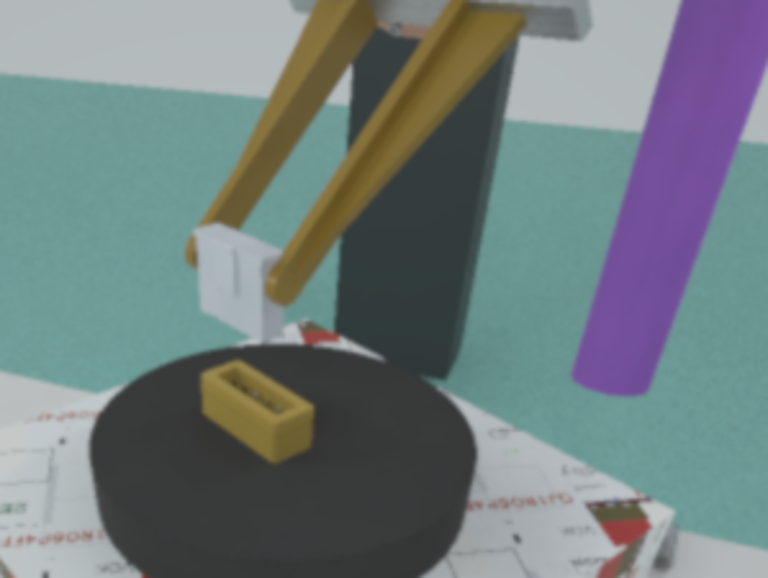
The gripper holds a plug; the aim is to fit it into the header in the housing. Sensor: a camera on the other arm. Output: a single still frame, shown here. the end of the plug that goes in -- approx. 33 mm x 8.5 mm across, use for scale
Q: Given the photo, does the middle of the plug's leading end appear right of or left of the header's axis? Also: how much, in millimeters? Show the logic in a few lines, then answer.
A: Leading end at (240, 322), header at (255, 389)
Gap along the axis ≈ 23.7 mm
Pushed straight in, it lands at (241, 388)
Its miss has a component of 13.6 px left
Scale that way ≈ 2.96 px/mm
Offset = 13.6 / 2.96 = 4.6 mm
So: Left, 4.6 mm
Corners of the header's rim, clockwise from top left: (215, 374), (236, 366), (298, 406), (276, 415)
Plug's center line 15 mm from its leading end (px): (239, 276)
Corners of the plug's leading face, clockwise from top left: (200, 309), (221, 303), (283, 336), (262, 344)
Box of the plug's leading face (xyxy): [200, 303, 283, 344]
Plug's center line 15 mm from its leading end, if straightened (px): (240, 276)
